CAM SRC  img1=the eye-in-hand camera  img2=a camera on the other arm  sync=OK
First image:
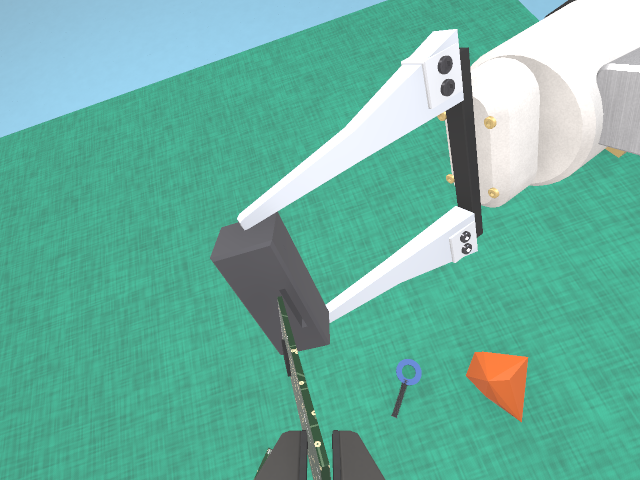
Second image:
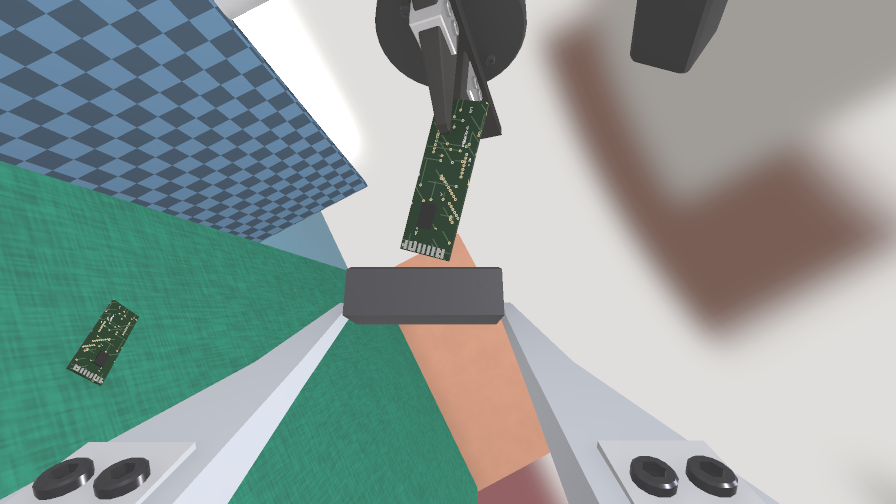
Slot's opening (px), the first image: [293, 309]
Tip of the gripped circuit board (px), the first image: [283, 323]
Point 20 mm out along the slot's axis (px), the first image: [290, 358]
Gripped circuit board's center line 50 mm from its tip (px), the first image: [314, 449]
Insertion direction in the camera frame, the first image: [-0.01, -0.61, 0.79]
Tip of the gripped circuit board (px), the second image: [424, 255]
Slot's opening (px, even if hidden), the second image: [418, 270]
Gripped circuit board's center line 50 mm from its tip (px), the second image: [455, 130]
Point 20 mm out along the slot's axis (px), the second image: [419, 221]
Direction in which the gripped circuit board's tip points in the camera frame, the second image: [-0.24, 0.97, 0.00]
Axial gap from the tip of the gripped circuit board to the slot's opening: 7.0 mm
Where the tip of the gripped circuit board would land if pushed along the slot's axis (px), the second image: [423, 272]
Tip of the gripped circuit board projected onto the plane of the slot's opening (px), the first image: [284, 307]

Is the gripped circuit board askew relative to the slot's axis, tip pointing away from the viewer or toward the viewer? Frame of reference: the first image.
Away

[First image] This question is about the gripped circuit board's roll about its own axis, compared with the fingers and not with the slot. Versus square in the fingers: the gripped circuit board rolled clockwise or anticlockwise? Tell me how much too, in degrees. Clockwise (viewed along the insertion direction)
Anticlockwise, 5 deg

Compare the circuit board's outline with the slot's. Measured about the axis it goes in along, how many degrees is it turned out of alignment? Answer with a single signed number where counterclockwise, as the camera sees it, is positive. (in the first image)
-17 degrees

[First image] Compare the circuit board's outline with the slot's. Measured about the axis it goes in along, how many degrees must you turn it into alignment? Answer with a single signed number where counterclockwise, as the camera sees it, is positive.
+17 degrees

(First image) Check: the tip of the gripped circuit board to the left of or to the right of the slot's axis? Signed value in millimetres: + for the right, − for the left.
-3.4

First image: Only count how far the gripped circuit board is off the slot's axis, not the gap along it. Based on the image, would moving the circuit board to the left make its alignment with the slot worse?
Yes

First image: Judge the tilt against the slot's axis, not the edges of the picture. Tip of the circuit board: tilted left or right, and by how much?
Left by 11°

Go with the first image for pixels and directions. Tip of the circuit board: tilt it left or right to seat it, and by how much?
Right by 11°
